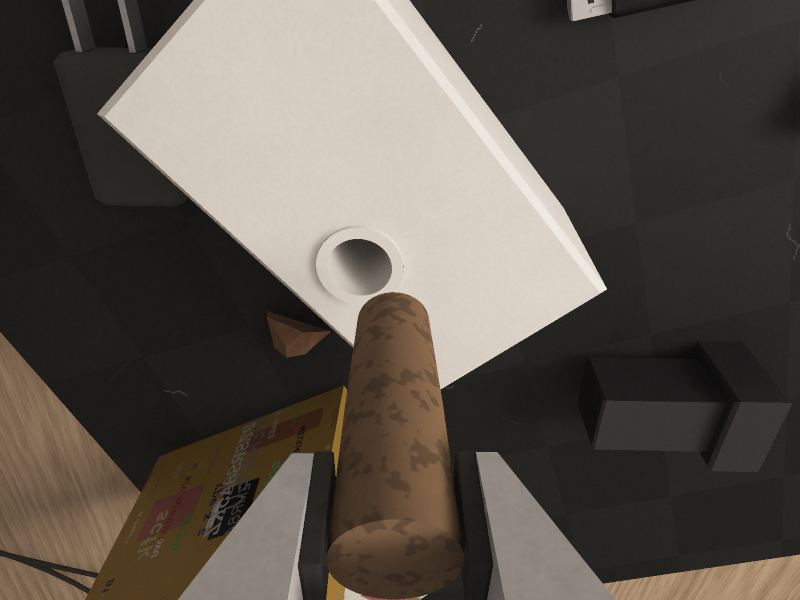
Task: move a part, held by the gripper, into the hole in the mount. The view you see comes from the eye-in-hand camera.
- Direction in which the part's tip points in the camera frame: [-0.01, -0.55, 0.84]
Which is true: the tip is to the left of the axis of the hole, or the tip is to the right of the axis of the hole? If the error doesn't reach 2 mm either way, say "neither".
Right
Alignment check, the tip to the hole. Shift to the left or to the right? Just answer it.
Left
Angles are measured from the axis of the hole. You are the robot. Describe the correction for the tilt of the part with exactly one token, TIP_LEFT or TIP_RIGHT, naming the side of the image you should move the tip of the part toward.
TIP_RIGHT
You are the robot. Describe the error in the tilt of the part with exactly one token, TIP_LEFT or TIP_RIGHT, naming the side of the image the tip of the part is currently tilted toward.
TIP_LEFT
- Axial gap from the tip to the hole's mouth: 27 mm
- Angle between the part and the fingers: 0°
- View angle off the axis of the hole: 30°
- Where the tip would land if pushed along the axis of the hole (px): (399, 245)
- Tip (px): (393, 322)
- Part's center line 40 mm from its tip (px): (395, 551)
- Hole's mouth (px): (359, 268)
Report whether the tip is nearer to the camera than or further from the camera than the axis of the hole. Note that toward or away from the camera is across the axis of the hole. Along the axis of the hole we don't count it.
Nearer
